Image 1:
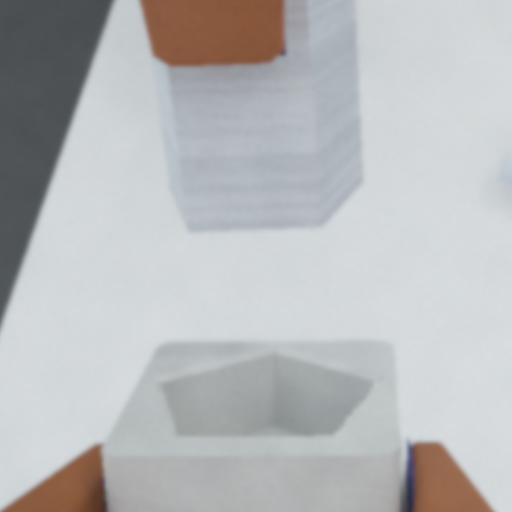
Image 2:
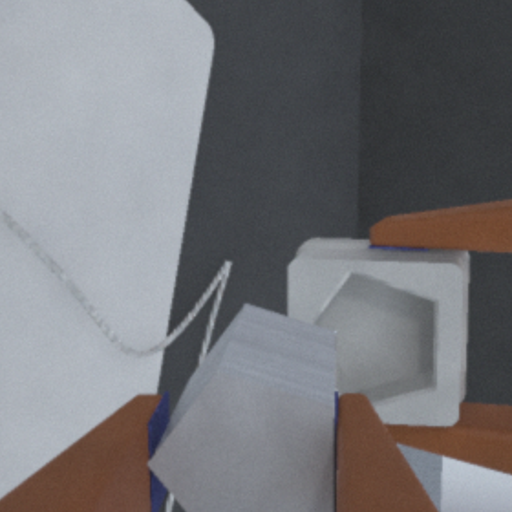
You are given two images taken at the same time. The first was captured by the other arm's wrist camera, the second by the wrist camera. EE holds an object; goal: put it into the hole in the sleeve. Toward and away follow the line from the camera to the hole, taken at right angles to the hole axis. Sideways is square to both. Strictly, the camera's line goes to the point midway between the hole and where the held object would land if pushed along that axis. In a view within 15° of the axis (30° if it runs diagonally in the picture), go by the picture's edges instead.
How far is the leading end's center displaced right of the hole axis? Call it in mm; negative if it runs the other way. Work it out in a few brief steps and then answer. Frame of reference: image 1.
Leading end at (263, 197), hole at (265, 390)
Gap along the axis ≈ 26.1 mm
Pushed straight in, it lands at (269, 344)
Its miss has a component of 5.8 px right
Scale that way ≈ 6.12 px/mm
Offset = 5.8 / 6.12 = 0.9 mm
Answer: 0.9
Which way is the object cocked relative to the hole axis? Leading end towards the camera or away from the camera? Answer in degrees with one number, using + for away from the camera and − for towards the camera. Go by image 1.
8
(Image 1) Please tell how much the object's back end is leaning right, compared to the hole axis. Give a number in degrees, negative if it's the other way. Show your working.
Leading end at (263, 197)
20 mm back along its center line: (253, 78)
If it were straight, that would be at (259, 75)
The difference has a component of 6.5 px left
At about 6.34 px/mm, that's 6.5 / 6.34 = 1.0 mm
Its back end leans asin(1.0 / 20) = 3° that way, so its leading end points right
Answer: -3
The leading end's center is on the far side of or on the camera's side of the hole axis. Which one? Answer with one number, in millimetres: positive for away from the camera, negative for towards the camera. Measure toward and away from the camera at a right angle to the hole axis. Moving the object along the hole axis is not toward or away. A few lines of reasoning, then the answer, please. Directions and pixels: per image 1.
Image 1: leading end at (263, 197), hole at (265, 390)
Image 2: leading end at (271, 376), hole at (373, 343)
Let g be the gap along the axis, d the offset away from image 1's camera, and s the offset to the right in image 1
s ≈ 1.0 mm
In image 1 it looks 31.9 mm out along the axis: 0.92 g + 0.4 d = 31.9
In image 2 it looks -18.1 mm across the axis (right is positive): -0.9 d - 0.44 s = -18.1
Solving: g = 26.1 mm, d = 19.6 mm
Answer: 19.6
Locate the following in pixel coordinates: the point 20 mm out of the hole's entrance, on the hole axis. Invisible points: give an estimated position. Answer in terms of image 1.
(260, 267)
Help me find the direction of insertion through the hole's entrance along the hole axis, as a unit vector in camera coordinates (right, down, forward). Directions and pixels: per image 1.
[0.00, 0.95, 0.30]
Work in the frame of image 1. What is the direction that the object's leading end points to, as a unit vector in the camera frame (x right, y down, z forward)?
[0.03, 0.90, 0.43]
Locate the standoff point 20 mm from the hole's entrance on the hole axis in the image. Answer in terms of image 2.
(364, 366)
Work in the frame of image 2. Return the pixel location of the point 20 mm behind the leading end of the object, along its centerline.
(263, 411)
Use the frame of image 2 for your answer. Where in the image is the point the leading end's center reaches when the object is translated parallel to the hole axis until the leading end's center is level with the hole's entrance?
(294, 344)
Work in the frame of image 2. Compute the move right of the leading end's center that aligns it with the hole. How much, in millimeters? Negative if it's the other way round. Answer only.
16.9
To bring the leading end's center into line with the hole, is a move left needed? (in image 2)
No
